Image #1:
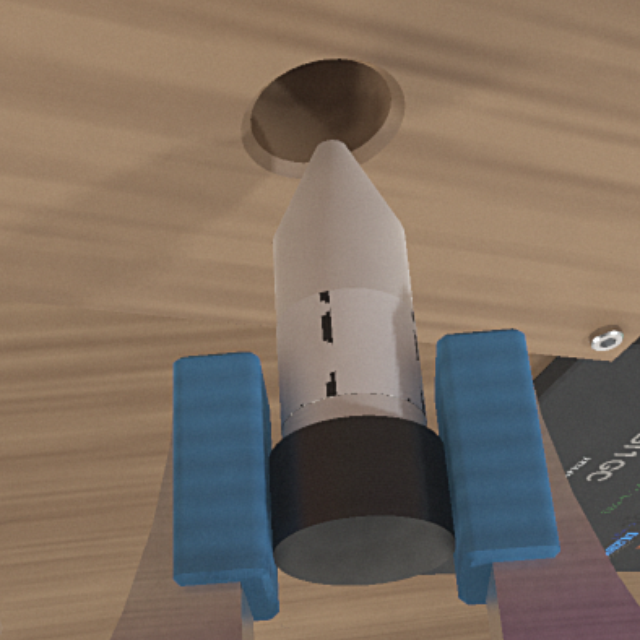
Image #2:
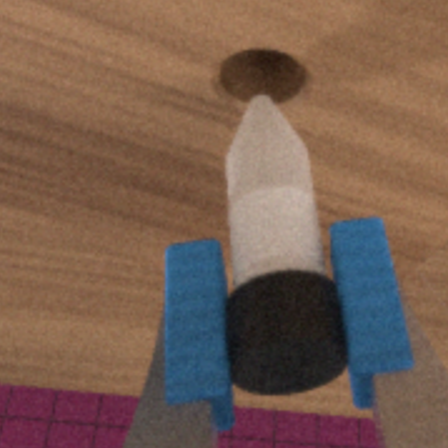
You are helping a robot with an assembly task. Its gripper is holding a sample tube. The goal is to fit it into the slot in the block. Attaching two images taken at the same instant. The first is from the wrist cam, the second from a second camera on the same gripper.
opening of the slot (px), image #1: [323, 122]
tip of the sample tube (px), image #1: [331, 150]
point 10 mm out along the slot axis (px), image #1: [345, 206]
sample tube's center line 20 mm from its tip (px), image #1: [346, 338]
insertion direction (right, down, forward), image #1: [-0.19, -0.86, 0.48]
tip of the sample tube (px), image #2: [260, 101]
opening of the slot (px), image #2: [262, 83]
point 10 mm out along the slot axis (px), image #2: [258, 136]
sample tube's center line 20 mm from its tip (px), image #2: [273, 219]
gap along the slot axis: 3.5 mm
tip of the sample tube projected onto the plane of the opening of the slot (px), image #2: [262, 83]
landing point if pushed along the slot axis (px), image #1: [323, 122]
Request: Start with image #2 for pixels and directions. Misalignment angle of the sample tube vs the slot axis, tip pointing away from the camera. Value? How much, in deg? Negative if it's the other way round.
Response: 1.0
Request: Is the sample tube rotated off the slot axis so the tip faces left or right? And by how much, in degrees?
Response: 7.8 degrees left
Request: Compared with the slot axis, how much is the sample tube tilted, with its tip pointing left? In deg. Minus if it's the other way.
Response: 7.8
